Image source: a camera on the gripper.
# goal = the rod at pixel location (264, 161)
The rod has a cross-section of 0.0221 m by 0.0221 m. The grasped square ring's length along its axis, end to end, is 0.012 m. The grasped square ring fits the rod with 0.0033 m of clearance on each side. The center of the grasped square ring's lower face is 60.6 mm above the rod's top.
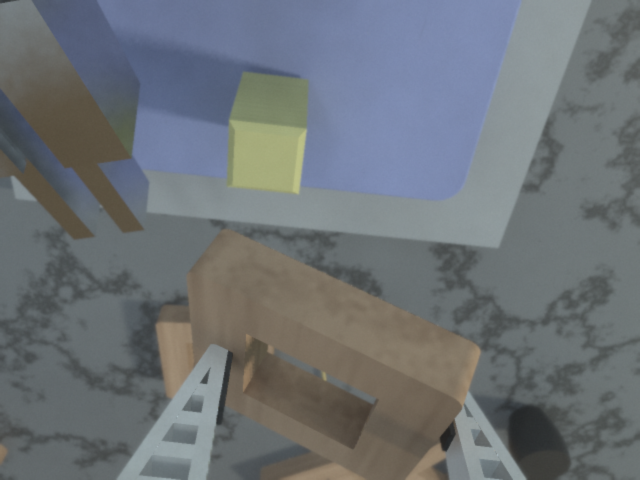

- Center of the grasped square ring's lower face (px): (327, 350)
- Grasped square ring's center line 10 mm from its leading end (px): (308, 387)
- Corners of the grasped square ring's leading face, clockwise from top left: (220, 223), (485, 346), (410, 448), (221, 352)
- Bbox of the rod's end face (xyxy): [232, 130, 298, 191]
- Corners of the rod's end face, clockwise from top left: (234, 130), (298, 137), (292, 191), (232, 185)
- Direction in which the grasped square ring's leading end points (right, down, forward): [0.42, -0.68, 0.60]
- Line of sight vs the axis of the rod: 29°
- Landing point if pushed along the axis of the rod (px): (325, 204)
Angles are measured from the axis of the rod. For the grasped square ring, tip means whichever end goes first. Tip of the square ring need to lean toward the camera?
No
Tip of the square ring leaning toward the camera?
Yes
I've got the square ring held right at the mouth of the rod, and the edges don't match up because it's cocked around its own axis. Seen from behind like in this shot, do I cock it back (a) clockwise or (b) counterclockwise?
b
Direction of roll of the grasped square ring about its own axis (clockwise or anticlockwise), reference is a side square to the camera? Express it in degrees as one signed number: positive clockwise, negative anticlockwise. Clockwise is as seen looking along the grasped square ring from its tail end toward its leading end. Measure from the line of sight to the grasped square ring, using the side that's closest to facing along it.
-5
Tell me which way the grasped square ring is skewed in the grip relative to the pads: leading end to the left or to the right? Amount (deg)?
Right, 22°
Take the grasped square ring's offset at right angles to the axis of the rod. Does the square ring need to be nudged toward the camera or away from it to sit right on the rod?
Toward it
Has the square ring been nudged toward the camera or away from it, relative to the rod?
Away from it
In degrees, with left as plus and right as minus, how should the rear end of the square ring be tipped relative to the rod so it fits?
-24°
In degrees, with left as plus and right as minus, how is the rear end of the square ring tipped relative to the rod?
+24°
